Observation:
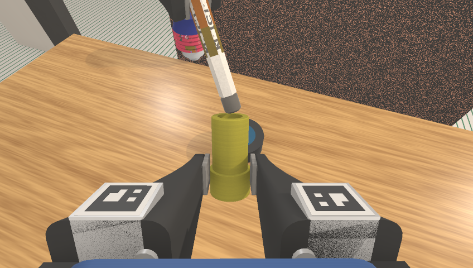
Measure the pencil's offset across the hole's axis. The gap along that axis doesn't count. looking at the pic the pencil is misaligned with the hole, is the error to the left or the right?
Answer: to the right

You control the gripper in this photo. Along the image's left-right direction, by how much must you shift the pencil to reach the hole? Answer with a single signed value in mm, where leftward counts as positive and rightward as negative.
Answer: +1.8 mm

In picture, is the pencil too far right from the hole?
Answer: Yes

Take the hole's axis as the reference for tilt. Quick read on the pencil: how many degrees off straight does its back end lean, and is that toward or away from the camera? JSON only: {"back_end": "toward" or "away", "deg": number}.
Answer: {"back_end": "toward", "deg": 8}

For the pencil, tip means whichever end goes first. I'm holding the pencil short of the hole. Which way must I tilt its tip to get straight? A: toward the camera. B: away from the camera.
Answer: A

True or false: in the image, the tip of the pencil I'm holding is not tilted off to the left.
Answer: True
